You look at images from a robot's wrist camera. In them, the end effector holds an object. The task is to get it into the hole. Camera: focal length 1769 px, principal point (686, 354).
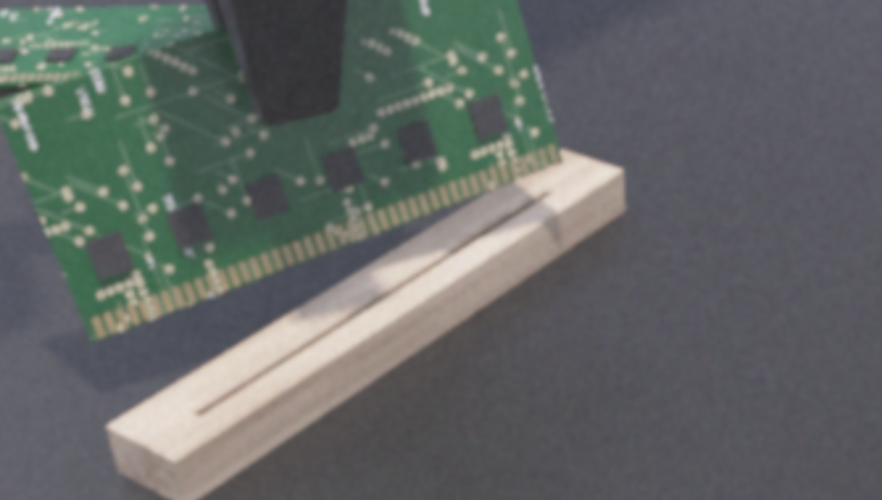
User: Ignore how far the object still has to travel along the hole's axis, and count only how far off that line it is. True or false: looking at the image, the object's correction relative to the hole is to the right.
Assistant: True

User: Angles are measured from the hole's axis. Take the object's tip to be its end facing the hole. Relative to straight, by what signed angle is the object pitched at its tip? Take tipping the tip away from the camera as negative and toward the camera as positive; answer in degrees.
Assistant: +13°

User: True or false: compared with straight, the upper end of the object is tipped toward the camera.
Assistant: False

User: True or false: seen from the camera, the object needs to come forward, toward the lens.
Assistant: True

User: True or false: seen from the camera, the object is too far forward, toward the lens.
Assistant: False

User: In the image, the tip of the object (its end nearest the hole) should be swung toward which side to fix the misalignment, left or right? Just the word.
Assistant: left

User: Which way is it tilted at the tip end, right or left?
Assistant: right

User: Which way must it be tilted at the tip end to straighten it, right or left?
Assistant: left
